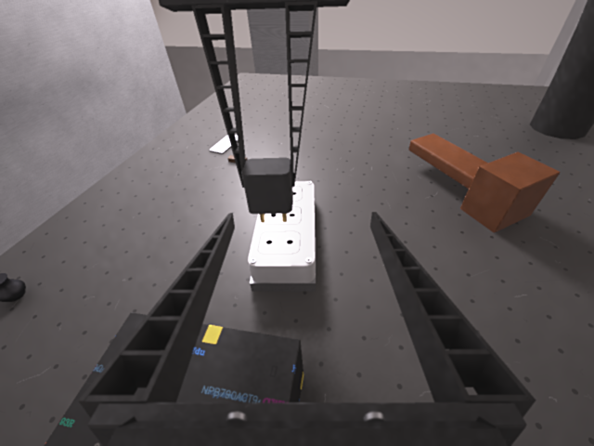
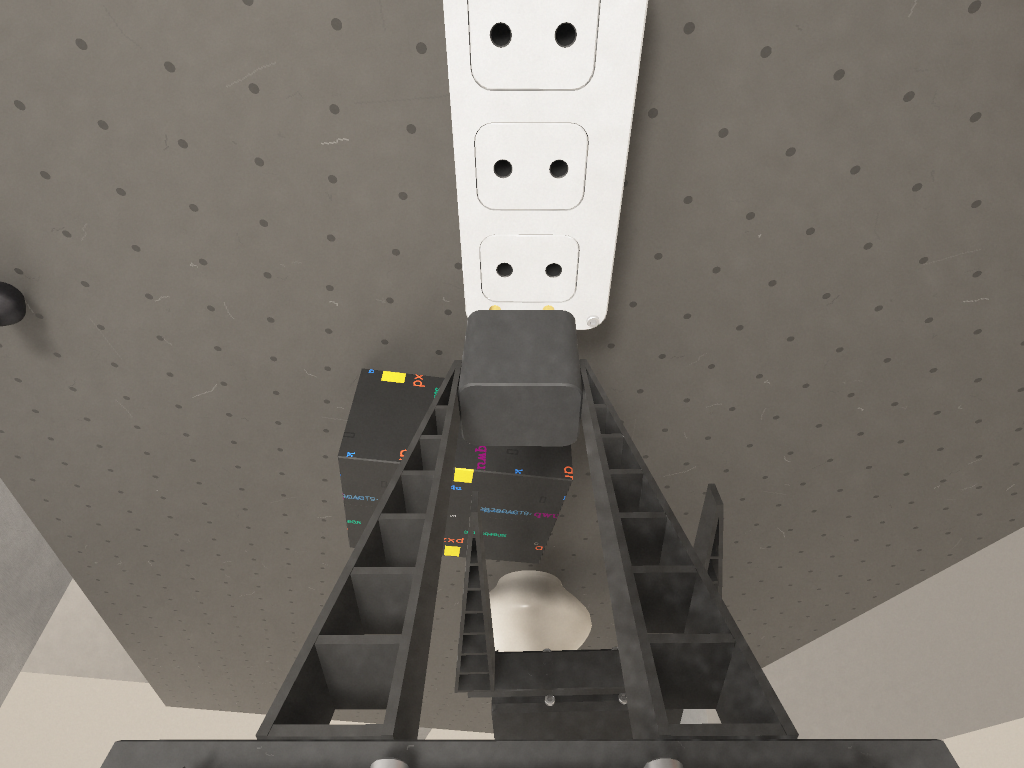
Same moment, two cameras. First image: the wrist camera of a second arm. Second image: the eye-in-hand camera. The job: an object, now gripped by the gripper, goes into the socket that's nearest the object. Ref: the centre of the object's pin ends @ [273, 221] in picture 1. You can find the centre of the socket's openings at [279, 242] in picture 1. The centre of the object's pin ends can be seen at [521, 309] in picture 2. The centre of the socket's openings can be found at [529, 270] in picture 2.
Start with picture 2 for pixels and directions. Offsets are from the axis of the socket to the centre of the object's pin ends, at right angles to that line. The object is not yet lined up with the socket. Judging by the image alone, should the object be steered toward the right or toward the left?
Toward the right
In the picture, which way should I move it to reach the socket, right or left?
right
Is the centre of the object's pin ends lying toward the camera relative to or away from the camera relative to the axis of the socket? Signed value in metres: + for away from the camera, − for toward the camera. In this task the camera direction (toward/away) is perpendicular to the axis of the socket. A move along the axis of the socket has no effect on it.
0.001
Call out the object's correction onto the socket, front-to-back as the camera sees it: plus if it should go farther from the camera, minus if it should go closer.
-1 mm
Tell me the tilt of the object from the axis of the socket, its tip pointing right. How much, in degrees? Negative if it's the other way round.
0
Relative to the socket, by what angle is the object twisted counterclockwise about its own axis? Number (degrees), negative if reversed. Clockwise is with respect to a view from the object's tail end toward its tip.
0
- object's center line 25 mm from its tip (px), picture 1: [270, 197]
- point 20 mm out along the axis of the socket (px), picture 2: [529, 299]
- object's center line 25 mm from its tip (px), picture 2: [521, 354]
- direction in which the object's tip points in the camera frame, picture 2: [0.02, -0.68, 0.73]
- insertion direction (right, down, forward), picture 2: [0.02, -0.68, 0.73]
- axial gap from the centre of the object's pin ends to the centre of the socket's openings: 0.025 m
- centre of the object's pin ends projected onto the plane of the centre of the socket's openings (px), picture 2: [522, 271]
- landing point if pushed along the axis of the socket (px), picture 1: [276, 242]
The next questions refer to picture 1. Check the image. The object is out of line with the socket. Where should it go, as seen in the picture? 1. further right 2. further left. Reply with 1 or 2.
1
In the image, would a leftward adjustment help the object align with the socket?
No
